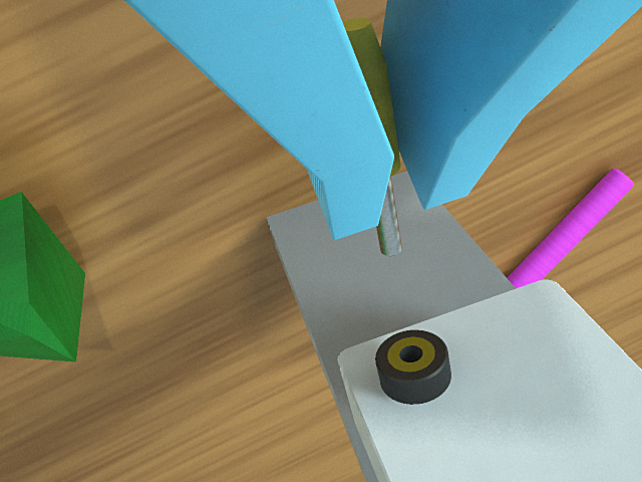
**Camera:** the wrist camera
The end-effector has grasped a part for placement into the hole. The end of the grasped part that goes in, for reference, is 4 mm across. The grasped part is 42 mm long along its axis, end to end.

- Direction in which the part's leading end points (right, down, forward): [0.19, 0.78, 0.59]

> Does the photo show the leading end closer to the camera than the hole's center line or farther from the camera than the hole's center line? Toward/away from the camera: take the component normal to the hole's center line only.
Farther

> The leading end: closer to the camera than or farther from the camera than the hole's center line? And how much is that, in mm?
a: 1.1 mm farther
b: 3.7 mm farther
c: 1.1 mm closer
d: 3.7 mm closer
b
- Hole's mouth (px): (411, 354)
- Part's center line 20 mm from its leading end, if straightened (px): (373, 156)
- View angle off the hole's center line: 45 deg
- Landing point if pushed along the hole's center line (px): (408, 340)
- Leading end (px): (391, 251)

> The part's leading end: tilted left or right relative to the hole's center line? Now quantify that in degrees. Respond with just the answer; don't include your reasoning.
1 deg left

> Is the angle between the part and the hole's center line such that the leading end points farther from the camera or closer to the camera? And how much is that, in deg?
2 deg farther

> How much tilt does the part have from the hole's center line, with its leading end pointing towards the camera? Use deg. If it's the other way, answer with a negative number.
-2
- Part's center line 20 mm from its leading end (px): (376, 157)
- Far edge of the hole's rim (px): (409, 345)
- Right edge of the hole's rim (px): (422, 352)
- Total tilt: 2 deg
